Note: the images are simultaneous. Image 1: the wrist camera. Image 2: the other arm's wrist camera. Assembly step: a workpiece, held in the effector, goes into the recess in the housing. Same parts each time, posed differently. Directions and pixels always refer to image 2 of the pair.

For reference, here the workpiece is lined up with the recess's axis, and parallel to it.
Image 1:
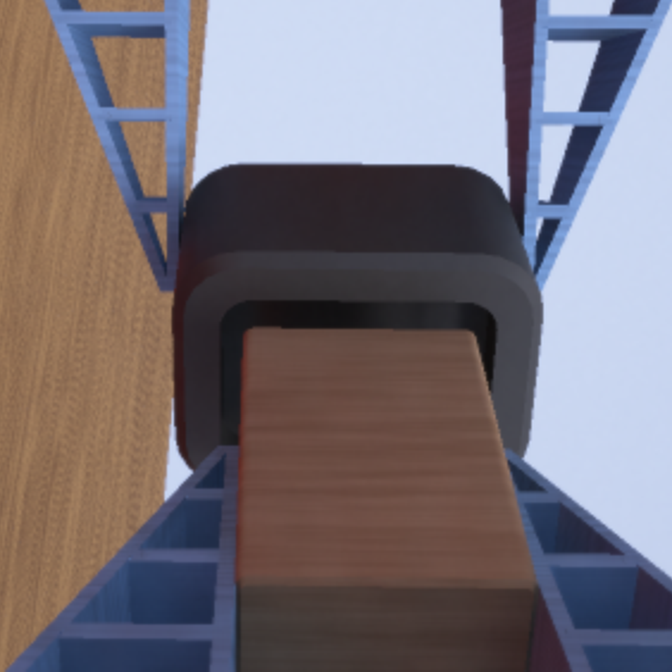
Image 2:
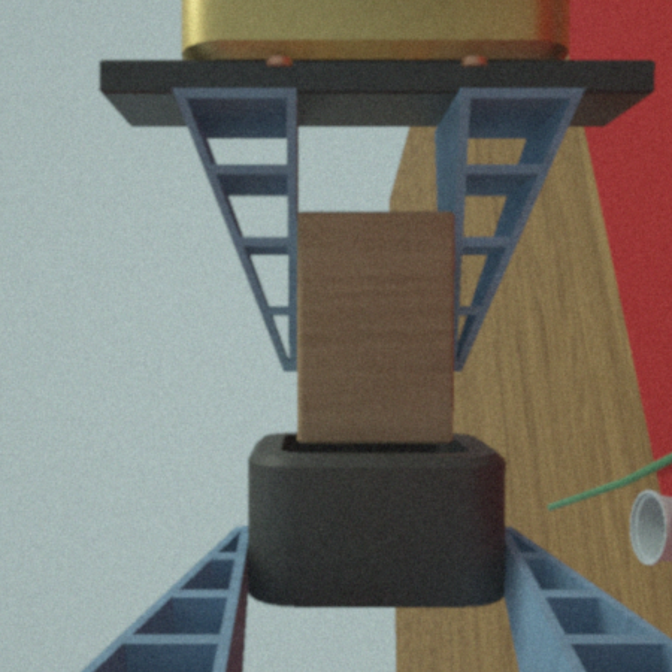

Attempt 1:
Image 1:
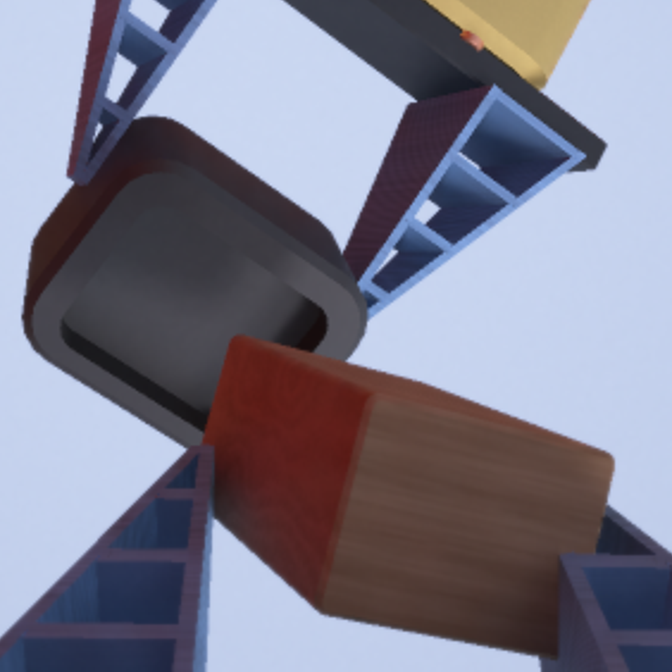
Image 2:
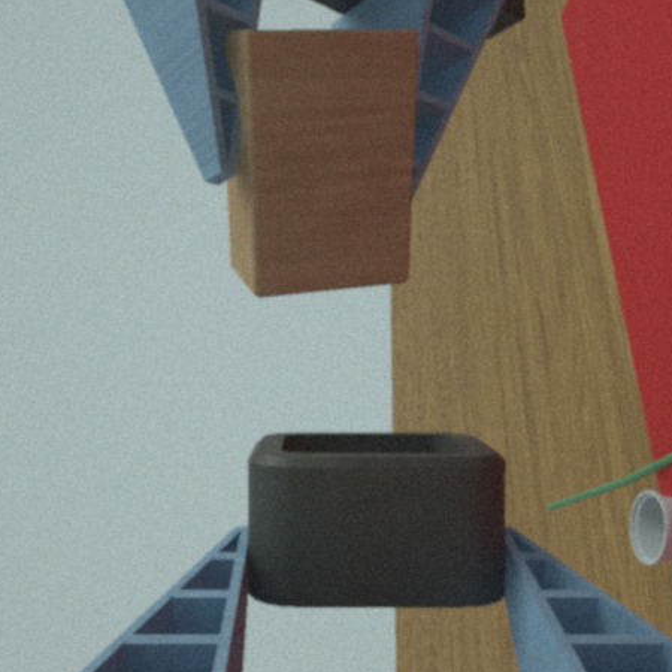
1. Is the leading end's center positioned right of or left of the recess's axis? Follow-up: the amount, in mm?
left, 10 mm
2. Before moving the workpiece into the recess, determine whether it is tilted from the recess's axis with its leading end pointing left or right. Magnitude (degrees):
0°
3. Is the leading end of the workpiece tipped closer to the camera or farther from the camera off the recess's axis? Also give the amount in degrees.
farther, 20°
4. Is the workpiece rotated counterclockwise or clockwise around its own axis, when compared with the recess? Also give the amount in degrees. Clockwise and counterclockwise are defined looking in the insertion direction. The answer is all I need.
counterclockwise, 17°
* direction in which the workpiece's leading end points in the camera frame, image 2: [0.01, 0.93, 0.38]

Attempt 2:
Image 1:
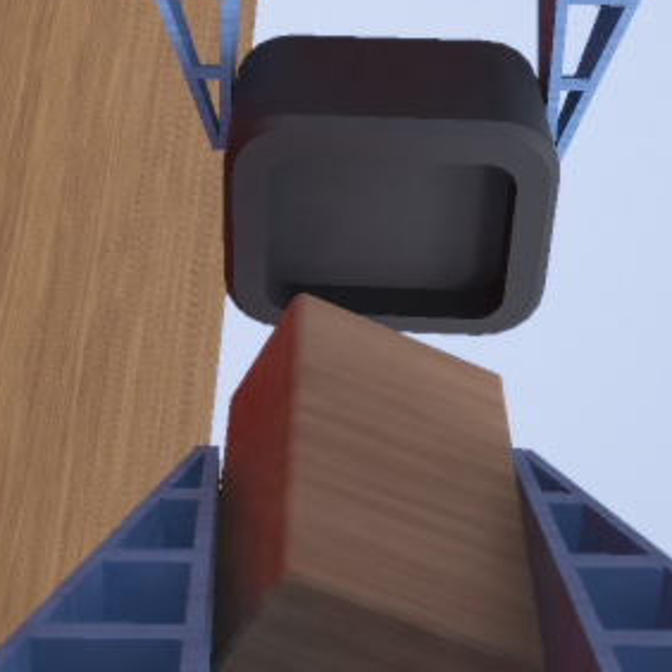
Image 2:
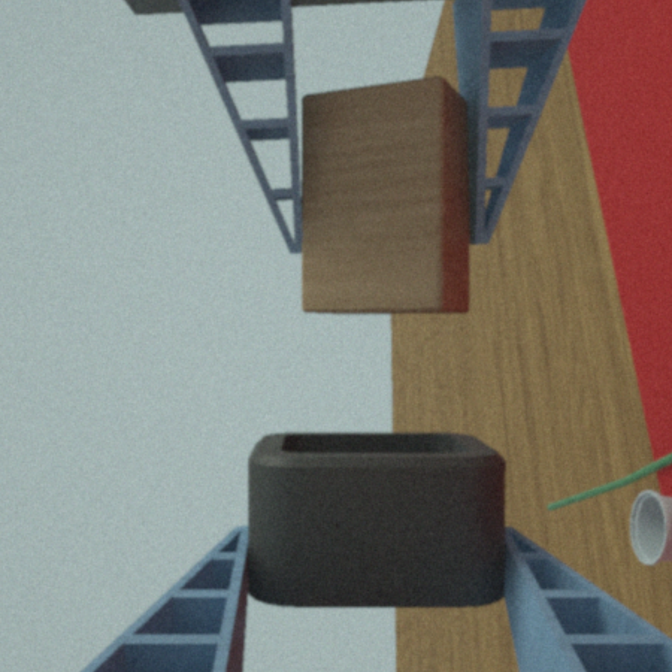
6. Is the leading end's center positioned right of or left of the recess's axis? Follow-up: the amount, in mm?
right, 3 mm
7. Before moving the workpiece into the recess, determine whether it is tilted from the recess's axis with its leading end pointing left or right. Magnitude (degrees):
0°
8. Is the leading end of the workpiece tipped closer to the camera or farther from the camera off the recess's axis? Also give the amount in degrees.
0°
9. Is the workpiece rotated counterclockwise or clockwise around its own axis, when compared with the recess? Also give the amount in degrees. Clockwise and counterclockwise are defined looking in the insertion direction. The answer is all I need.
clockwise, 25°
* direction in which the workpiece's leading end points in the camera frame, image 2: [0.00, 1.00, 0.03]
